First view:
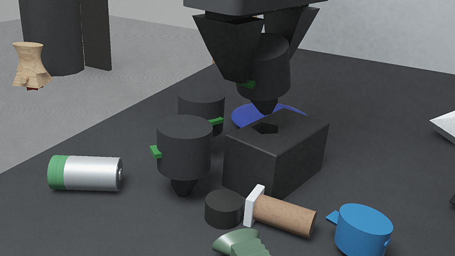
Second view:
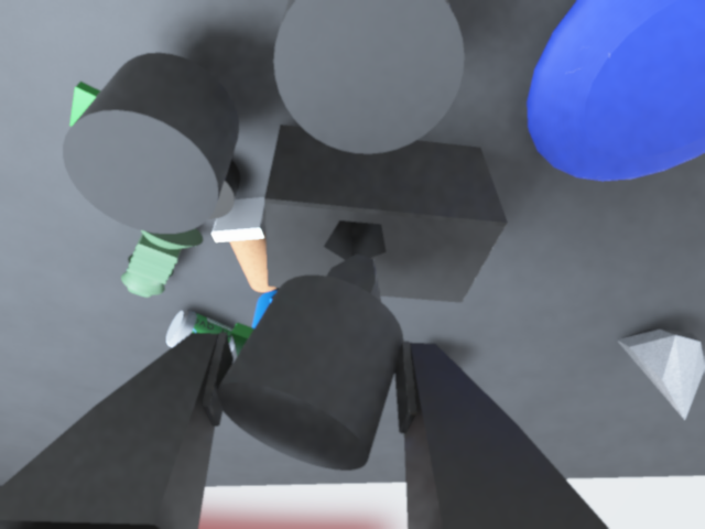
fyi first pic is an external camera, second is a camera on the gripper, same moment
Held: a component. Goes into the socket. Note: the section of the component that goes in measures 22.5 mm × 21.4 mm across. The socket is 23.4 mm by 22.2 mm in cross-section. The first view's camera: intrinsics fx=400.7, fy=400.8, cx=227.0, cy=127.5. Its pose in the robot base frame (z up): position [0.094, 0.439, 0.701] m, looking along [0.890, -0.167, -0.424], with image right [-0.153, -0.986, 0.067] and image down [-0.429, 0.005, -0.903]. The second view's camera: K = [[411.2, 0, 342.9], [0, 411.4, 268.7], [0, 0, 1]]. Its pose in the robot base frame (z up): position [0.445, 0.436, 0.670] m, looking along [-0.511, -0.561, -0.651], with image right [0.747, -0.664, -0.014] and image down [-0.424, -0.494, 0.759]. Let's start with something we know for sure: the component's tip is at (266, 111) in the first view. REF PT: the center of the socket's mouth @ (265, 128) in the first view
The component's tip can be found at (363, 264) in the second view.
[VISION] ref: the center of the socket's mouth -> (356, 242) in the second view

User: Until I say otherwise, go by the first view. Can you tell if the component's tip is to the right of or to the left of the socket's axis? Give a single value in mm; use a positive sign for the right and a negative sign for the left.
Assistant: -1.3
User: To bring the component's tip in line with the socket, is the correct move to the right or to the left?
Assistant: Right
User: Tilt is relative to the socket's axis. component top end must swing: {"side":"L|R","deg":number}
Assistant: {"side":"R","deg":10}
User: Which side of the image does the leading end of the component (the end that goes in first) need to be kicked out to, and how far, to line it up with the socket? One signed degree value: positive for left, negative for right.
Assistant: 10°
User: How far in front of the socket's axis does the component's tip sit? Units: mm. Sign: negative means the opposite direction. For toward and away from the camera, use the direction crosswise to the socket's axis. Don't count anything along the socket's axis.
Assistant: -3.1
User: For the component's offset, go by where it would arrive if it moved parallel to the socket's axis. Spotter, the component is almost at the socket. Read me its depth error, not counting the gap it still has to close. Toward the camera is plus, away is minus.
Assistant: -3.1 mm
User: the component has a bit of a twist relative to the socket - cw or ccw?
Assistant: ccw
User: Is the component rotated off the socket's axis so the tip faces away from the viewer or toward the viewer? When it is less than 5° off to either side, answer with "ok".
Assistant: Away
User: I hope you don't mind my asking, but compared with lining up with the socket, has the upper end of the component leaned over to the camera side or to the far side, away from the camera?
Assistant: Camera side
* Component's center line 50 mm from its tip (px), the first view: (260, 57)
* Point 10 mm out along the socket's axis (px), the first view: (267, 116)
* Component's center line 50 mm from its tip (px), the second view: (304, 397)
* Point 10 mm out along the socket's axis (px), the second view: (356, 263)
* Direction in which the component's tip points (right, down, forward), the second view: [0.34, -0.69, 0.64]
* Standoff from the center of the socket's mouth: 13.0 mm
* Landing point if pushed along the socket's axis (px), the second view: (363, 237)
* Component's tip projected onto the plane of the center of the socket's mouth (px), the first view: (264, 126)
